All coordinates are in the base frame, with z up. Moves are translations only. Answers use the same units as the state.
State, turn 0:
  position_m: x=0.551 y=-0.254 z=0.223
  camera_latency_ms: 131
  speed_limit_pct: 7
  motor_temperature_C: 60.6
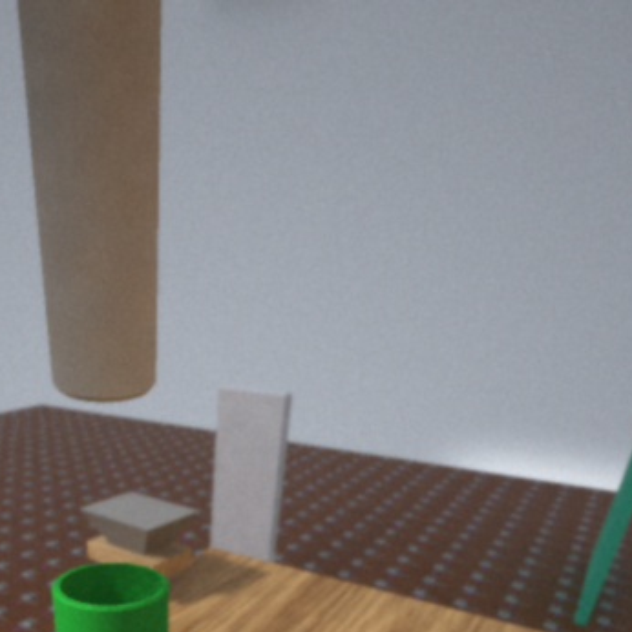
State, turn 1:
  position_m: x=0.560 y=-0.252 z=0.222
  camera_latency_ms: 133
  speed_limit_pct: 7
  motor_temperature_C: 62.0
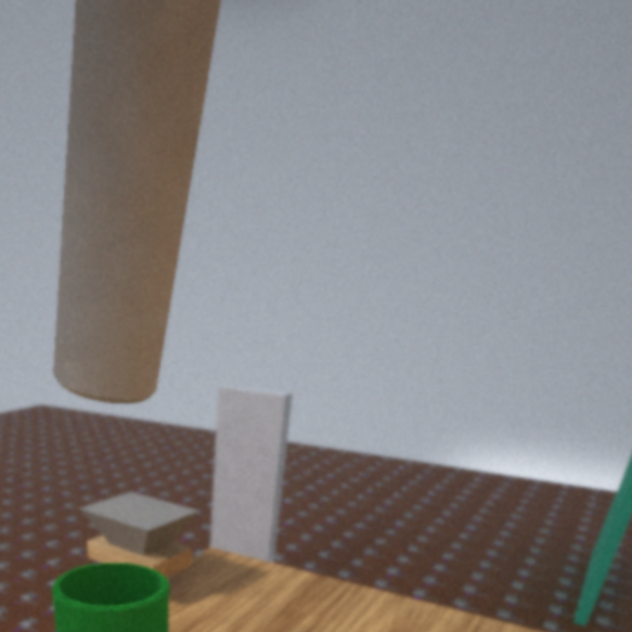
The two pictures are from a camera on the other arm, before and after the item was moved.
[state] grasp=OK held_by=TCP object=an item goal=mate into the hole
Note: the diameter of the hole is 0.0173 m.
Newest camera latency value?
133 ms
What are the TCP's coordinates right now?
x=0.560 y=-0.252 z=0.222
